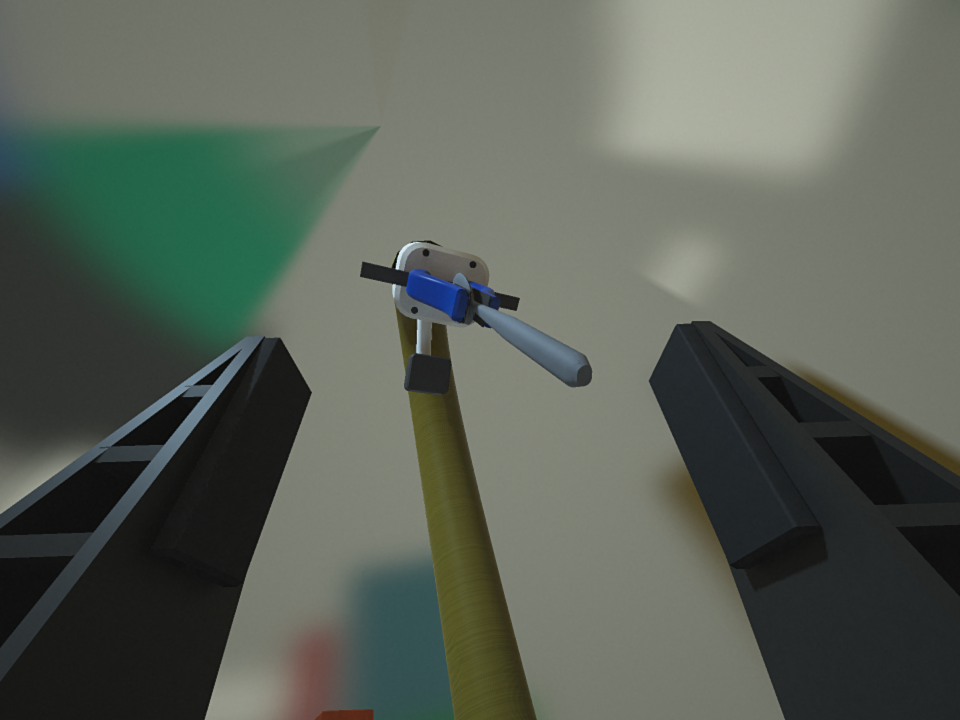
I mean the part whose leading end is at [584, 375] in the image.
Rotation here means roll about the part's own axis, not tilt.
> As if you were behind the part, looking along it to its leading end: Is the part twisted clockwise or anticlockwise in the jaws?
clockwise

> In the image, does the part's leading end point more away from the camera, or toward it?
toward

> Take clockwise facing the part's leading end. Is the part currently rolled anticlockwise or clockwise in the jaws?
anticlockwise

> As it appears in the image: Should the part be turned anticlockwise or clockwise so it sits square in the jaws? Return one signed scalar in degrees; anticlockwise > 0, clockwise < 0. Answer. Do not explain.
-18.3
